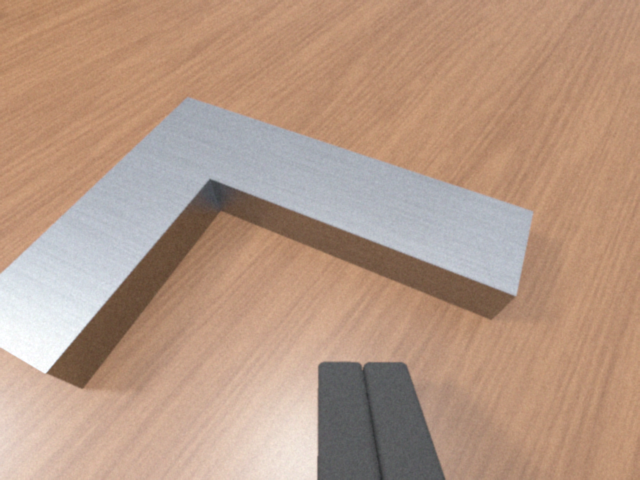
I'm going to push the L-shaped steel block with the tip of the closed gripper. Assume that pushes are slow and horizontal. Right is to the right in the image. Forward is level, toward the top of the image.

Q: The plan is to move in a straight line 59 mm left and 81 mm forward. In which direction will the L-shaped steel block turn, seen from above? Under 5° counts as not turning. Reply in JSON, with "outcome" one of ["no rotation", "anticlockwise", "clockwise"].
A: {"outcome": "clockwise"}
